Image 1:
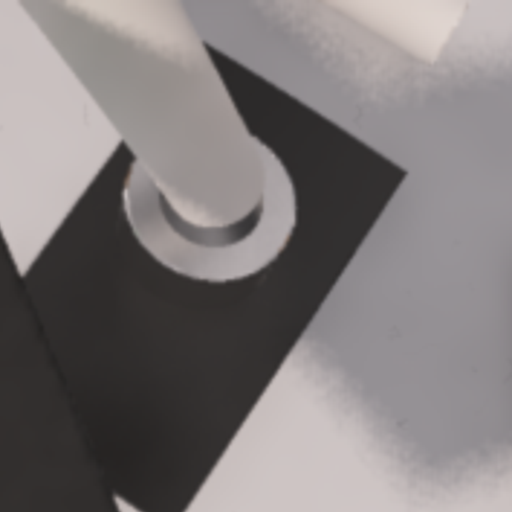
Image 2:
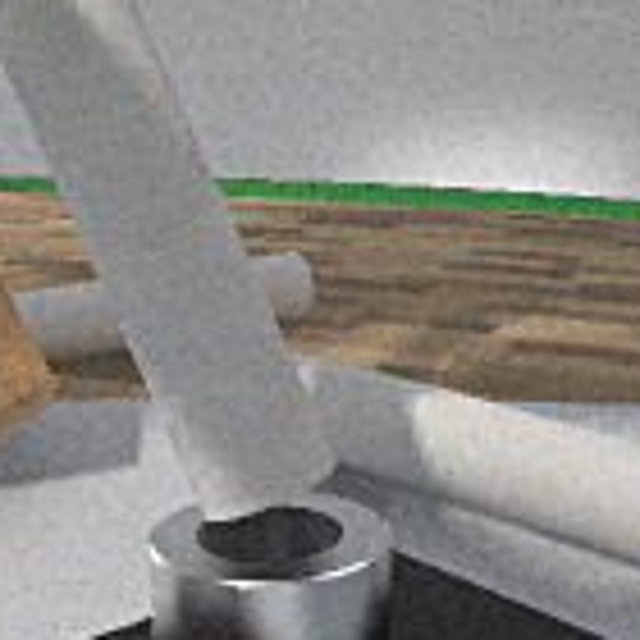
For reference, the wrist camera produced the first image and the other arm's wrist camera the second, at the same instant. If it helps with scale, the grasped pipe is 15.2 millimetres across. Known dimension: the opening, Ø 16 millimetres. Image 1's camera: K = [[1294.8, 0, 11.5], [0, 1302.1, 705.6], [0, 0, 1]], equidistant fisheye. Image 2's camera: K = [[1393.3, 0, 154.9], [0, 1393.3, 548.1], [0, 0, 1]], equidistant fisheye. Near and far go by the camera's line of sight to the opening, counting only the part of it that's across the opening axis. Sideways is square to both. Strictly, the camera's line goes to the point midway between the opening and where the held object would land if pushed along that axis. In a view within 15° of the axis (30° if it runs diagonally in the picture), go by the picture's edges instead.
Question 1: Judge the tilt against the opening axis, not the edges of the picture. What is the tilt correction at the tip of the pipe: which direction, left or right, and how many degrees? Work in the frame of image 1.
Left, 20.0°
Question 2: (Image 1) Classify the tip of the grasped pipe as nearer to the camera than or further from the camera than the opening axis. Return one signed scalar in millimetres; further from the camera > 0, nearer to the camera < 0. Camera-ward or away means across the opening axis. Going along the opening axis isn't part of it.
1.1
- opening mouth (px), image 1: (211, 198)
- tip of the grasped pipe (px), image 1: (215, 180)
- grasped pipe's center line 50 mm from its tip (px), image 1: (114, 19)
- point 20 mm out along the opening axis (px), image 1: (232, 144)
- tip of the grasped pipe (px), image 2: (270, 489)
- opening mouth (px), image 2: (269, 532)
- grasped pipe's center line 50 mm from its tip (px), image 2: (78, 54)
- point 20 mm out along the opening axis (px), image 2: (261, 351)
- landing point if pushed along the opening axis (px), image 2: (271, 528)
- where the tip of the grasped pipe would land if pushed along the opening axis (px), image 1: (210, 191)
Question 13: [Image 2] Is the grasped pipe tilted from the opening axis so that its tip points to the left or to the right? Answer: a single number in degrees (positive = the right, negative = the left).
20.3
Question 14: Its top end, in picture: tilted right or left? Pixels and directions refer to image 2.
left
